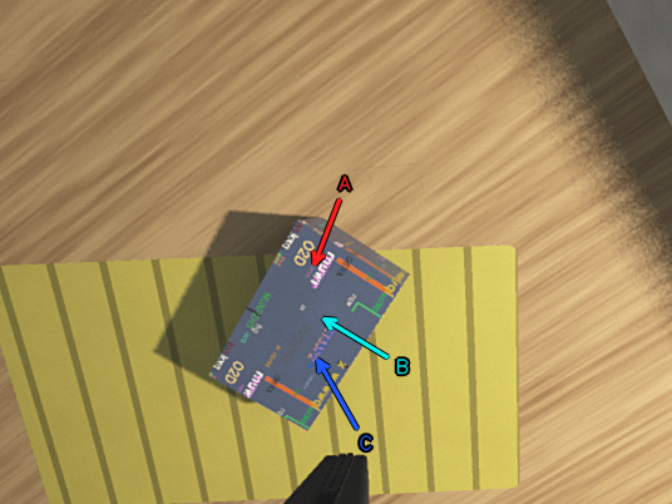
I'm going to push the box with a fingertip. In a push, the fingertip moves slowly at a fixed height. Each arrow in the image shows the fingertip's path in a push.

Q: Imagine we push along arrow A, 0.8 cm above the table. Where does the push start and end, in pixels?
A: From (339, 200) to (314, 263)

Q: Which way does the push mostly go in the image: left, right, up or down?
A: down

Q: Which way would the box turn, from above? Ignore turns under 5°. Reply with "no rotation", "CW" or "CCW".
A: CCW
